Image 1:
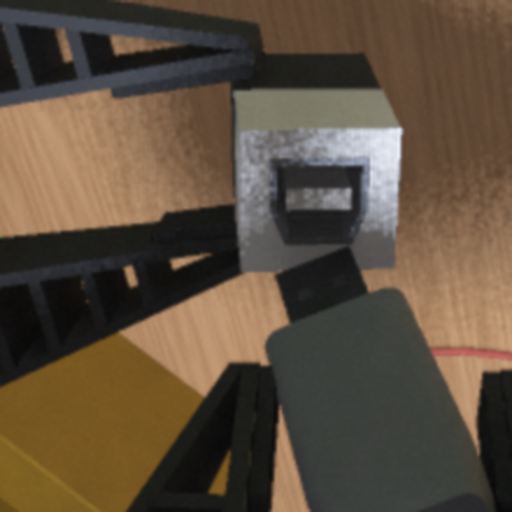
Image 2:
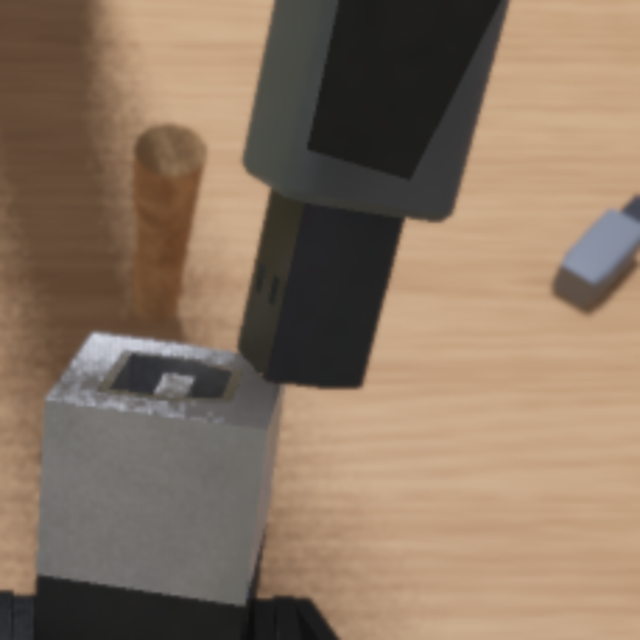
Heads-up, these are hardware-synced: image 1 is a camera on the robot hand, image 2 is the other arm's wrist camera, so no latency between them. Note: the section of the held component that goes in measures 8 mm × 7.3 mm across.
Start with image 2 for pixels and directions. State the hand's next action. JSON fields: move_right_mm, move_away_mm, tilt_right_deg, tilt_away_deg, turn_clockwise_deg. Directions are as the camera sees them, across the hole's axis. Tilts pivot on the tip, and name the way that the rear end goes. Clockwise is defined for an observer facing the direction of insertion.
{"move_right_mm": -8.6, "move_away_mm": 0.4, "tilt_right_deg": -5, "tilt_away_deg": -5, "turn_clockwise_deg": 20}
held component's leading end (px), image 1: (322, 287)
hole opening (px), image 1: (319, 202)
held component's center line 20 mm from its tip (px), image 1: (365, 402)
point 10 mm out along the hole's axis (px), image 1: (330, 243)
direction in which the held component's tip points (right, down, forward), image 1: [-0.20, -0.55, 0.81]
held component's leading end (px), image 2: (299, 373)
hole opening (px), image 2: (173, 378)
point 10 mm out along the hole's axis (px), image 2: (187, 235)
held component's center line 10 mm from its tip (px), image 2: (333, 226)
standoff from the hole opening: 1.4 mm
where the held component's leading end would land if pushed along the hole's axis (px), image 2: (296, 392)
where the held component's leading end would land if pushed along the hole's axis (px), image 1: (321, 281)
